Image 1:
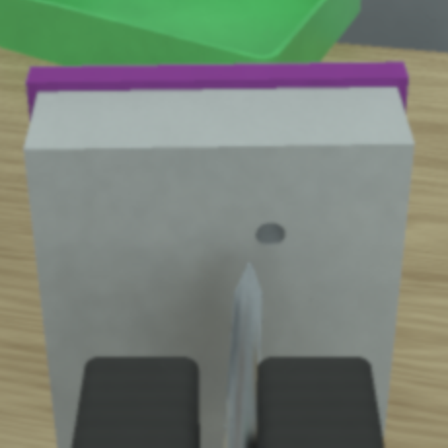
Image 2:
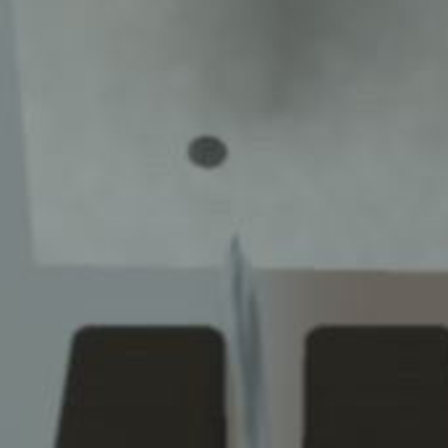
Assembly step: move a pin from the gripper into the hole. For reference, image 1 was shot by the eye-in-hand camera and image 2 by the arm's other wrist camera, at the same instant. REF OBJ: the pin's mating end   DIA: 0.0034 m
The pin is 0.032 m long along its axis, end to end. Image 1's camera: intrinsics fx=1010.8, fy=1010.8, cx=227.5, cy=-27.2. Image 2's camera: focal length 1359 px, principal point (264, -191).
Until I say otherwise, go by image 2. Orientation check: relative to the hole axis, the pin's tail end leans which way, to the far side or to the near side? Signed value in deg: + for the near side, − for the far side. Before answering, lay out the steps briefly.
If it were straight, the pin would be seen about 41° from end-on
It's seen about 41° from end-on
Its tail end leans 41 - 41 = 0°
=> 0
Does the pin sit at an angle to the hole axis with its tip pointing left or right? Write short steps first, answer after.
Tip at (235, 237)
20 mm back along its center line: (245, 411)
If it were straight, that would be at (224, 412)
The difference has a component of 21.1 px right
At about 12.75 px/mm, that's 21.1 / 12.75 = 1.7 mm
Its tail end leans asin(1.7 / 20) = 5° that way, so its tip points left
=> left
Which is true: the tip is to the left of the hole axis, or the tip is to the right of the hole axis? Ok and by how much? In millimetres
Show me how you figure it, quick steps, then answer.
Tip at (235, 237), hole at (207, 152)
Gap along the axis ≈ 8.5 mm
Pushed straight in, it lands at (239, 177)
Its miss has a component of 34.1 px right
Scale that way ≈ 10.28 px/mm
Offset = 34.1 / 10.28 = 3.3 mm
=> 3.3 mm right
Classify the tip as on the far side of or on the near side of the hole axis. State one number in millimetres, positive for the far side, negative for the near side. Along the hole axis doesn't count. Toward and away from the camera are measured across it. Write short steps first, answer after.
Image 2: tip at (235, 237), hole at (207, 152)
Image 1: tip at (250, 264), hole at (270, 234)
Let g be the gap along the axis, d the offset away from image 2's camera, and s the offset to the right in image 2
s ≈ 3.3 mm
In image 2 it looks 7.3 mm out along the axis: 0.62 g + 0.79 d - 0.02 s = 7.3
In image 1 it looks 3.3 mm out along the axis: 0.66 g - 0.74 d - 0.12 s = 3.3
Solving: g = 8.5 mm, d = 2.6 mm
=> 2.6
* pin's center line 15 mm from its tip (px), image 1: (244, 363)
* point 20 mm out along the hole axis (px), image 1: (281, 355)
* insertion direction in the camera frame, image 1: [-0.02, -0.45, 0.89]
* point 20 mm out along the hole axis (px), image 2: (192, 303)
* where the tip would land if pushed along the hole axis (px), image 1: (247, 217)
